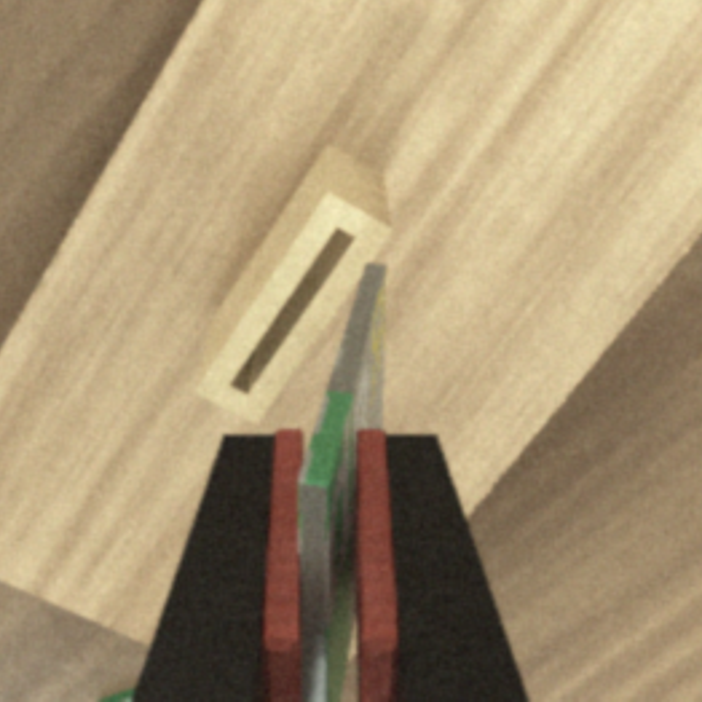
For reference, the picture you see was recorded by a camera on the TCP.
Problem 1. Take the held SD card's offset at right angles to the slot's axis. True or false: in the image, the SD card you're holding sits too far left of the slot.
False

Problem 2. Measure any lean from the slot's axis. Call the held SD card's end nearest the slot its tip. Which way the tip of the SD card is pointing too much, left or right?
It points too much to the right.

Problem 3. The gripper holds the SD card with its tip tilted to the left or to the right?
The tip is tilted to the right.

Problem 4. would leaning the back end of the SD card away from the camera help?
yes

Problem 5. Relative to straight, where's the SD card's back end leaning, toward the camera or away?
It's leaning toward the camera.

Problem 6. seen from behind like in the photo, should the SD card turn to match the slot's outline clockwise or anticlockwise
clockwise

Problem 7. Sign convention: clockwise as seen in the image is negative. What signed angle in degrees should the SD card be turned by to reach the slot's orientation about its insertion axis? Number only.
-31
